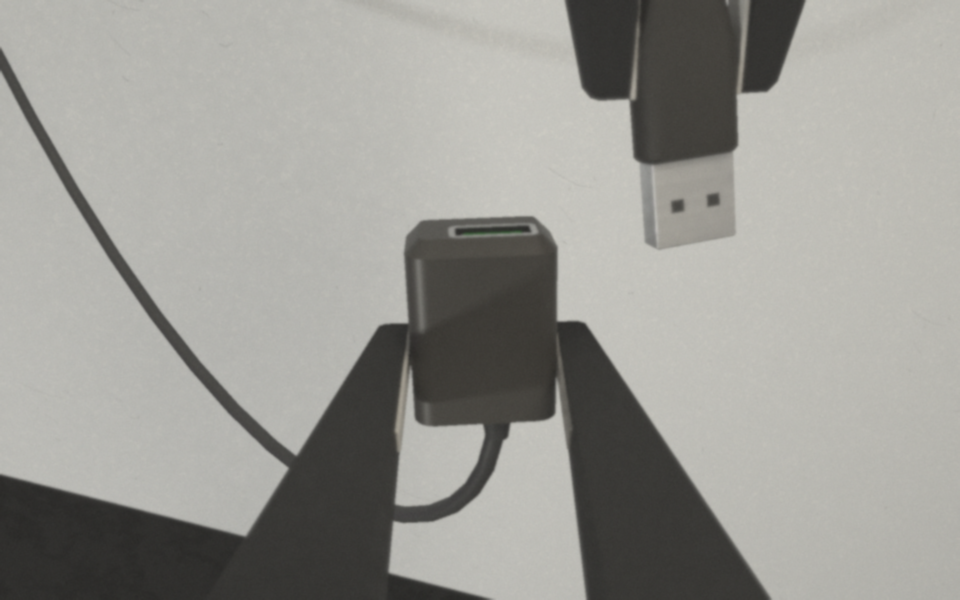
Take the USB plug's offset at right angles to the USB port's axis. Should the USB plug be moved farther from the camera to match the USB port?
Yes

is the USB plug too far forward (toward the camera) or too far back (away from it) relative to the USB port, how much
too far forward, 11 mm

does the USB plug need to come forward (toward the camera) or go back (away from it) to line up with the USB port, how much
back, 11 mm

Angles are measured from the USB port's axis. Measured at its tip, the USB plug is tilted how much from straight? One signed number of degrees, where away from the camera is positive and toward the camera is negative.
-3.0°

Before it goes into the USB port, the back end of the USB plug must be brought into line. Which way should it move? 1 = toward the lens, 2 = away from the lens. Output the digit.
1

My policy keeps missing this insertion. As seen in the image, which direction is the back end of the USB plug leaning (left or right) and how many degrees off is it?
Left, 6.5 degrees

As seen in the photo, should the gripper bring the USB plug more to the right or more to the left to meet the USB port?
It should bring it more to the left.

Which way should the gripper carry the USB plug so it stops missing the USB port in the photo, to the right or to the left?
It should carry it to the left.
